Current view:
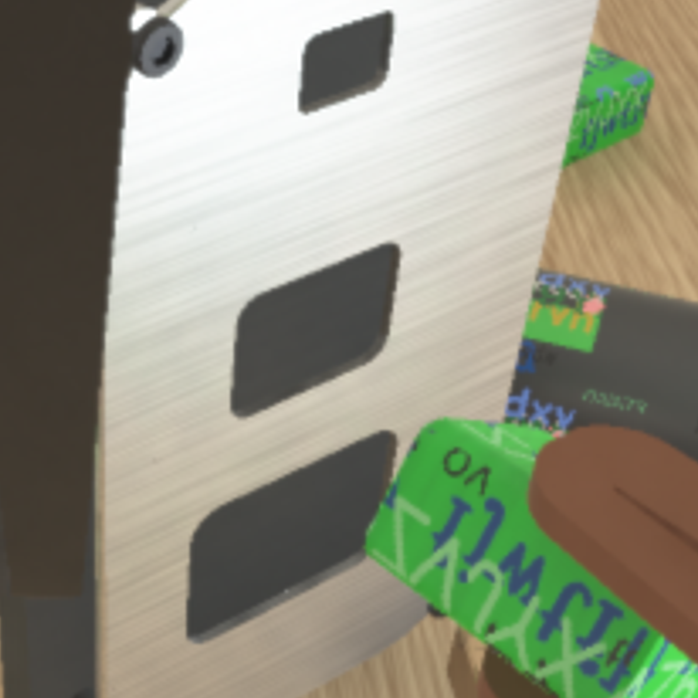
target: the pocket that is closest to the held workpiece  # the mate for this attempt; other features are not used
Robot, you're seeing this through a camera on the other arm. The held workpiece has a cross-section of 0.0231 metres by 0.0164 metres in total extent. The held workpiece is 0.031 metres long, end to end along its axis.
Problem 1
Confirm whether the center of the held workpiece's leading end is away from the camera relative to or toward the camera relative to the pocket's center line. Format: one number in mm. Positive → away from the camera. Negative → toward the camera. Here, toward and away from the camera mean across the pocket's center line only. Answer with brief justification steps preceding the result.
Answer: Leading end at x=450, y=486, pocket at x=316, y=331
Gap along the axis ≈ 24.9 mm
Pushed straight in, it lands at x=300, y=366
Its miss has a component of 10.3 px away from the camera
Scale that way ≈ 5.14 px/mm
Offset = 10.3 / 5.14 = 2.0 mm
=> 2.0
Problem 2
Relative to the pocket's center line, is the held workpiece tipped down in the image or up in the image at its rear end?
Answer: up
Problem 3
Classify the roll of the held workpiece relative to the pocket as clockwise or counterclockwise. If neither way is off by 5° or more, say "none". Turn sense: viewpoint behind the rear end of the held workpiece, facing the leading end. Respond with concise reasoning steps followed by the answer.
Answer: Across its leading end, its midline runs from x=419, y=547 to x=483, y=424
Matched to the pocket, that would run from x=441, y=539 to x=460, y=431
So it's rolled about 29° clockwise
=> clockwise
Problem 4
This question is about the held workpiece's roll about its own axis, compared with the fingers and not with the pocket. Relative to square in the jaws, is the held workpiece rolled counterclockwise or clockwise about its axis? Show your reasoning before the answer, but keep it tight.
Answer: Across its leading end, its midline runs from x=419, y=547 to x=483, y=424
Square in the fingers, that would run from x=442, y=539 to x=459, y=431
So it's rolled about 29° clockwise
=> clockwise
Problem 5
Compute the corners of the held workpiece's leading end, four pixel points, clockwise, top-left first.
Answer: x=424, y=419, x=536, y=429, x=473, y=546, x=359, y=547
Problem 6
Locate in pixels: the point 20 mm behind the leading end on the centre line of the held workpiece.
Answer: x=601, y=591
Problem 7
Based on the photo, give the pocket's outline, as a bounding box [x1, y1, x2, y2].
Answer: [228, 234, 404, 426]
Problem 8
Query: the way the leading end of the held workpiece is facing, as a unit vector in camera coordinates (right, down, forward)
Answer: [-0.60, -0.52, 0.60]
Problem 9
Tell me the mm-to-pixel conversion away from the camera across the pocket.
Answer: 5.2
